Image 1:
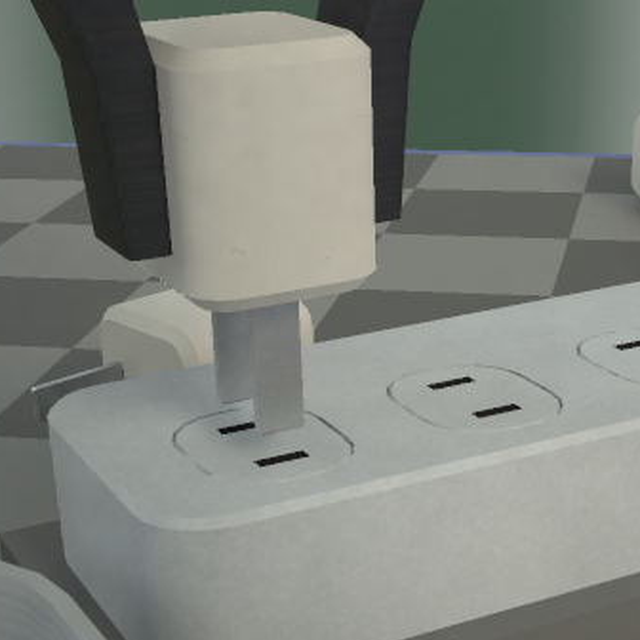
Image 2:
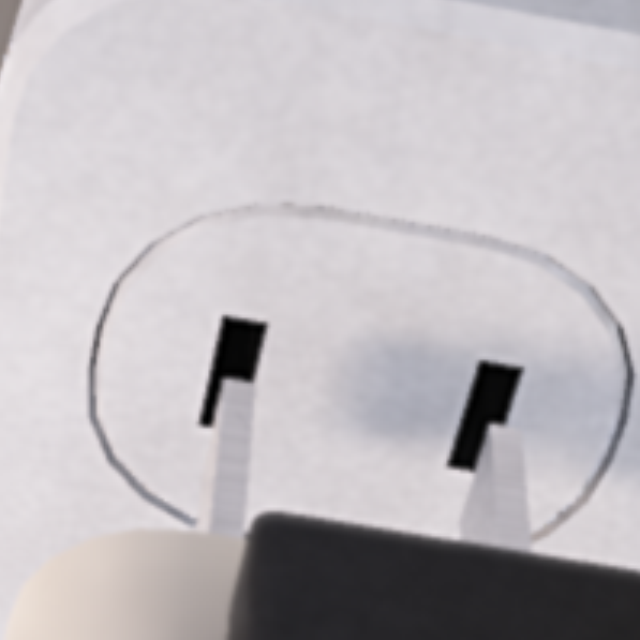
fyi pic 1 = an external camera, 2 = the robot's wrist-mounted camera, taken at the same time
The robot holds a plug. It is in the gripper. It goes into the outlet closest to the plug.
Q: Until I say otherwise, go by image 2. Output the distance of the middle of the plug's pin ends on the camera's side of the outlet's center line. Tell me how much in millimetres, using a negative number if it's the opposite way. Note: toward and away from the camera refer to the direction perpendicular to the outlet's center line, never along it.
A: 0.0

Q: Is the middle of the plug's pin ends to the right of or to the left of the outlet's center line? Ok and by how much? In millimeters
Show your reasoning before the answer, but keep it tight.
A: Leading end at [359, 449], outlet at [359, 397]
Gap along the axis ≈ 3.9 mm
Pushed straight in, it lands at [360, 397]
Its miss has a component of 1.1 px to the right
Scale that way ≈ 20.28 px/mm
Offset = 1.1 / 20.28 = 0.1 mm
Answer: 0.1 mm right
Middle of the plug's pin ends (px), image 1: [260, 414]
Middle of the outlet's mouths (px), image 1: [262, 442]
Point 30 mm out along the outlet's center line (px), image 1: [248, 220]
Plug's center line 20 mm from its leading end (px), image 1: [251, 267]
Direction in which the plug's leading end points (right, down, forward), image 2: [0.01, -0.55, 0.84]
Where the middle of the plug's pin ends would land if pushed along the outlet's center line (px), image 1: [261, 442]
